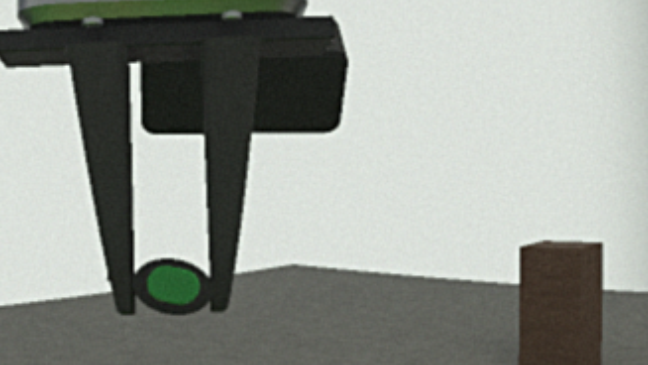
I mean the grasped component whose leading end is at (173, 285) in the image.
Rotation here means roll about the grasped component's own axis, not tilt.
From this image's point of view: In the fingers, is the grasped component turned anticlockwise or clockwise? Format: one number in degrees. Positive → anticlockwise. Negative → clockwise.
-13

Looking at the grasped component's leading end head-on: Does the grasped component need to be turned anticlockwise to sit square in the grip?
yes

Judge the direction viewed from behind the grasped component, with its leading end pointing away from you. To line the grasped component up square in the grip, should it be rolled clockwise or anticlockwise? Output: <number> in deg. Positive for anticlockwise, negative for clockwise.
-13

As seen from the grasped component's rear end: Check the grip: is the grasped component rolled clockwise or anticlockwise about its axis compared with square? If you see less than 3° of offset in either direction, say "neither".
anticlockwise
